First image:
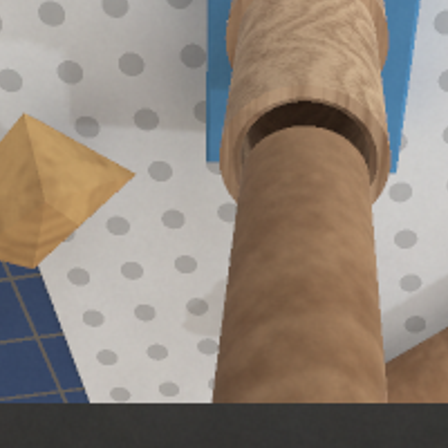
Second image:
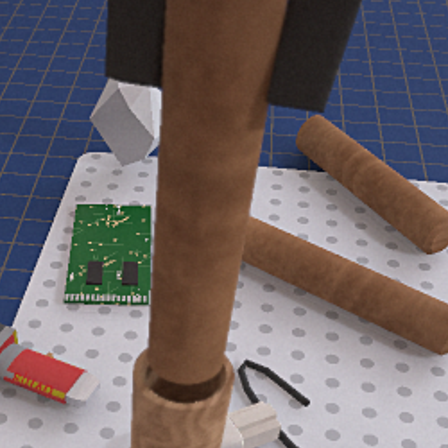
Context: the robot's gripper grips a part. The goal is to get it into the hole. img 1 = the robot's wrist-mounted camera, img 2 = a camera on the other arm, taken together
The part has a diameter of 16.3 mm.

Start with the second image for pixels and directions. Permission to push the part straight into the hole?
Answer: Yes. It's lined up and straight, so slide it straight in.
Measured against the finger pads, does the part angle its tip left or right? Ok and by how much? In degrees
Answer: 0 deg
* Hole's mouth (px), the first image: (305, 162)
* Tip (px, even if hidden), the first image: (305, 175)
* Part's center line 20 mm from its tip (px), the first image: (302, 268)
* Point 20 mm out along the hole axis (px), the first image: (303, 254)
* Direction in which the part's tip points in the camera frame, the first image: [0.00, -0.56, 0.83]
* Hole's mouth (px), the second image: (183, 372)
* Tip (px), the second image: (184, 364)
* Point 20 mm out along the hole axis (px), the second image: (192, 296)
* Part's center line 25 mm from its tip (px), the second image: (196, 262)
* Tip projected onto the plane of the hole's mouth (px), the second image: (183, 373)
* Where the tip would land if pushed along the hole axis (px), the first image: (305, 164)
